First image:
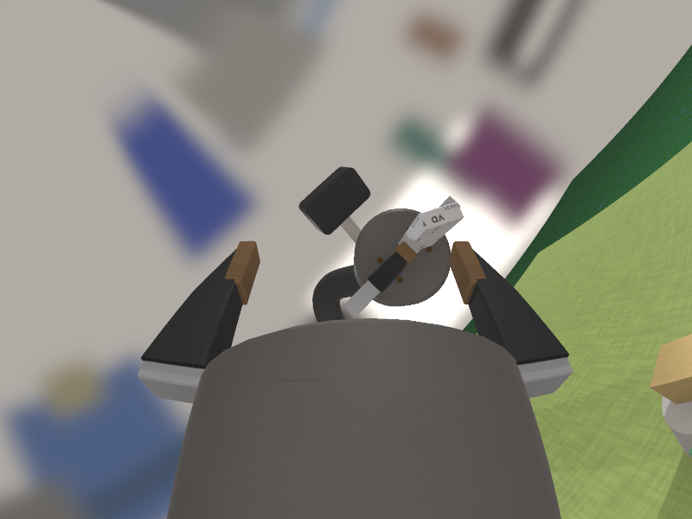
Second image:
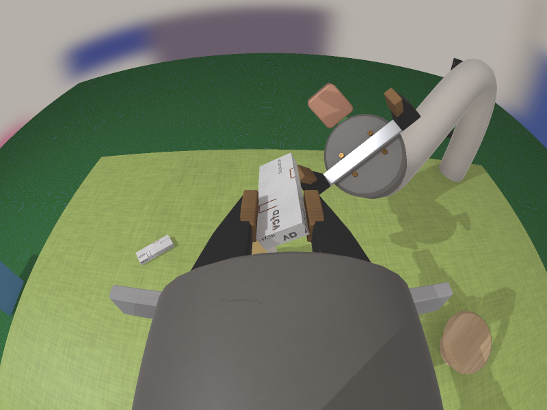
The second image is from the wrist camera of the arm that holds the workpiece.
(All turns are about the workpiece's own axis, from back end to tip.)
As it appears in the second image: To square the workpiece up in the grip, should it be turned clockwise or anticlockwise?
clockwise
